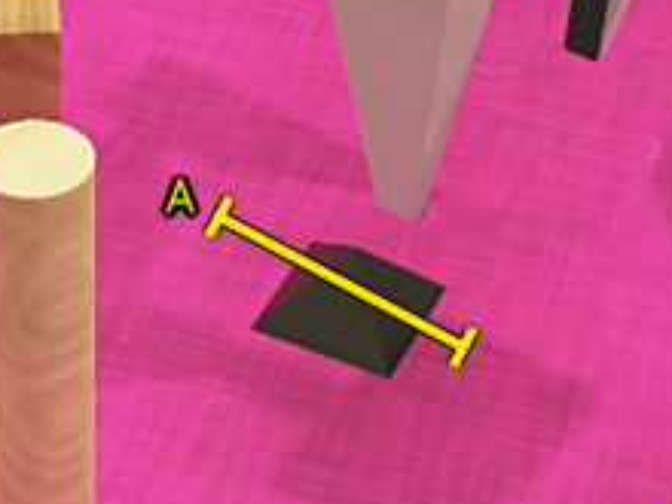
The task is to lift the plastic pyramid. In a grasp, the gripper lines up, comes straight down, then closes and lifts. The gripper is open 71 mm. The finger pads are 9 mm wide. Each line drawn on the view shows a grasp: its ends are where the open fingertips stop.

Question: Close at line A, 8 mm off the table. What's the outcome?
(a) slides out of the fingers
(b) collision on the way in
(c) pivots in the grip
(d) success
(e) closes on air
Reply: a
